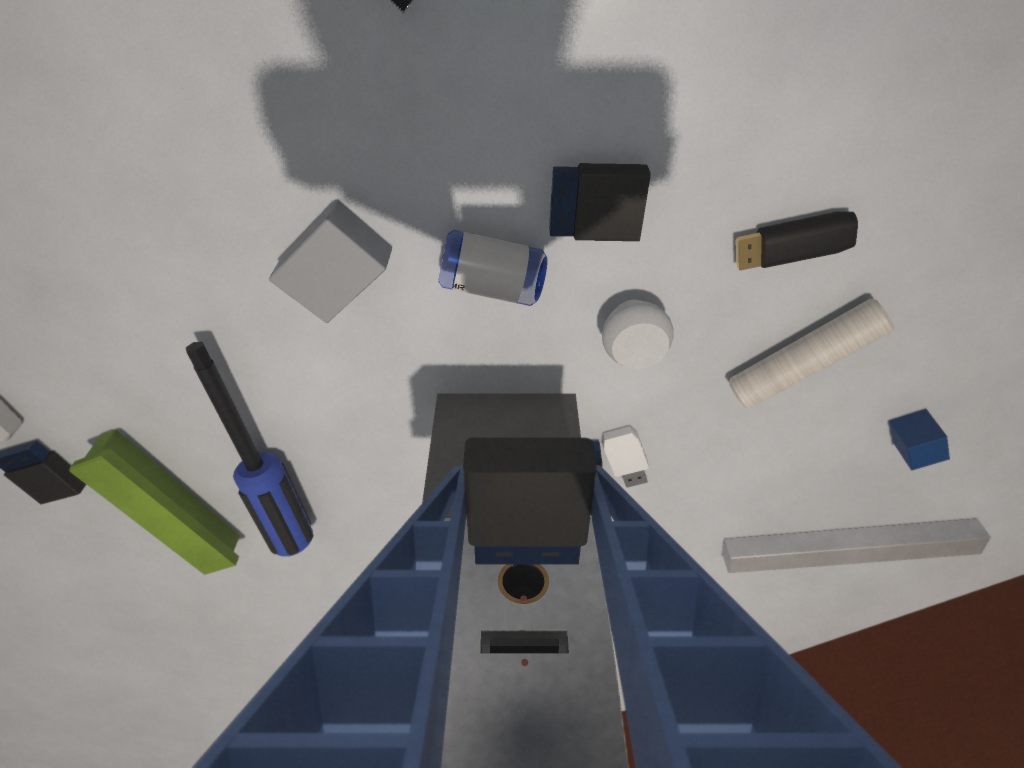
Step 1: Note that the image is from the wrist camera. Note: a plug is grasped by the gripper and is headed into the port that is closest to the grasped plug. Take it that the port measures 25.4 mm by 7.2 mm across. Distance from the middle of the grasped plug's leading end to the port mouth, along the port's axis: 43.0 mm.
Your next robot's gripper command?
It's lined up and straight, so push it straight in.
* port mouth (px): x=524, y=641
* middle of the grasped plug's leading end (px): x=526, y=553
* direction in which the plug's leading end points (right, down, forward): [0.00, 0.77, 0.63]
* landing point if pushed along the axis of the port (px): x=524, y=641
